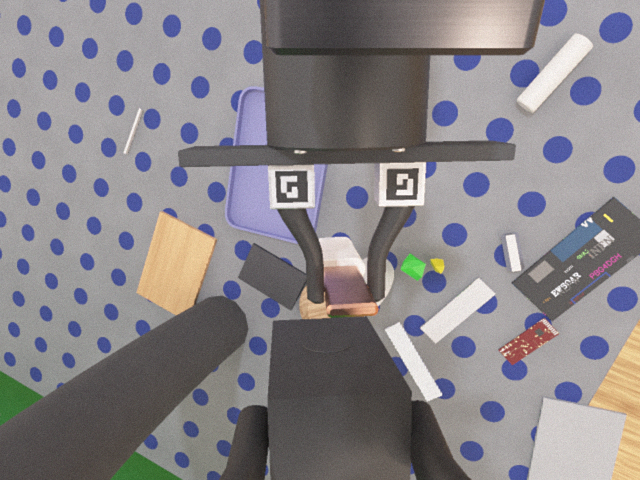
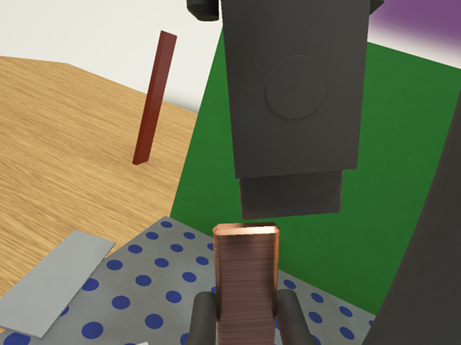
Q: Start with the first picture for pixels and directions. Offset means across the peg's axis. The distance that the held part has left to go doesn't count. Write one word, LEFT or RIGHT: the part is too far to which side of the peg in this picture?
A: LEFT
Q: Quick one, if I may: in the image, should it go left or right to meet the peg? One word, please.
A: right
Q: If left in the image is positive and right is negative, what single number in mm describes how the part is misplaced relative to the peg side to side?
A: +13.7 mm
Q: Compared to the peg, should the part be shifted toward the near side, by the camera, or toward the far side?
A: Toward the near side, 7.3 mm.
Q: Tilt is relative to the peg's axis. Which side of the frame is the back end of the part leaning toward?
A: Right
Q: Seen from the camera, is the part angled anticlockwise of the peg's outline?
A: No
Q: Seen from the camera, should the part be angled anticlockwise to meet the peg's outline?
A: Yes
